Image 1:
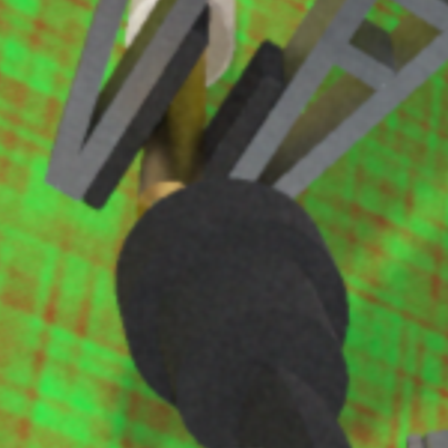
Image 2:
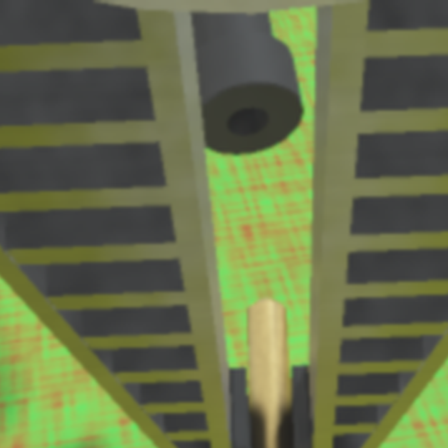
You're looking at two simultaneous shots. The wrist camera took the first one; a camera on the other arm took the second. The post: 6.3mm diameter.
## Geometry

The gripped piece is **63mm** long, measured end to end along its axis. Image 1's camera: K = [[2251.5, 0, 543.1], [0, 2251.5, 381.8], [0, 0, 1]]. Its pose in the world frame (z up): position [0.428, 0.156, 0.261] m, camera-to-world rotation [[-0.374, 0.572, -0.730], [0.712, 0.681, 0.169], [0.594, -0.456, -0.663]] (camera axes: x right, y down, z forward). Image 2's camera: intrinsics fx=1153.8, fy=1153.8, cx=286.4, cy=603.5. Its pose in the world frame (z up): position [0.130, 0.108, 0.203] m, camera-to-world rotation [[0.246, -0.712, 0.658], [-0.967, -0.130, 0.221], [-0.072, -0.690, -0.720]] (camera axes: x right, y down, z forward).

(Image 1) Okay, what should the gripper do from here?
Tilt the gripped piece's tail end 8° left, pivoting on its leading end. Move the gripped piece 4.8 mm left and 5.3 mm farther from the camera. Then slide it straight on.
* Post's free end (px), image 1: (169, 216)
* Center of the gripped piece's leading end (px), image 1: (222, 277)
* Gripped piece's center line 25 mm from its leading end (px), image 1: (272, 412)
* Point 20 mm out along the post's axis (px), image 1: (163, 298)
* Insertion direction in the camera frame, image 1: [-0.13, -0.42, 0.90]
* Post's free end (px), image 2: (266, 305)
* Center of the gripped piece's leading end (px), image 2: (247, 121)
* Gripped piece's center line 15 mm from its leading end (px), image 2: (231, 37)
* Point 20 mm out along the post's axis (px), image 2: (261, 192)
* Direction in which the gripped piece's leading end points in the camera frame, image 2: [0.18, 0.96, -0.20]
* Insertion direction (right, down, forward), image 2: [0.04, 0.96, -0.26]
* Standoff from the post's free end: 27.6 mm
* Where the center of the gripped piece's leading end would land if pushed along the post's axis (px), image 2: (254, 281)
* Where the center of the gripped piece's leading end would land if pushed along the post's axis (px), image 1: (223, 165)
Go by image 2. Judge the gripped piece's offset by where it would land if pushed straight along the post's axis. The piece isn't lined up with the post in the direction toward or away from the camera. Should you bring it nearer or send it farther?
Farther
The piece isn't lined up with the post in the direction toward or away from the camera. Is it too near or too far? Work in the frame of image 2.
Too near
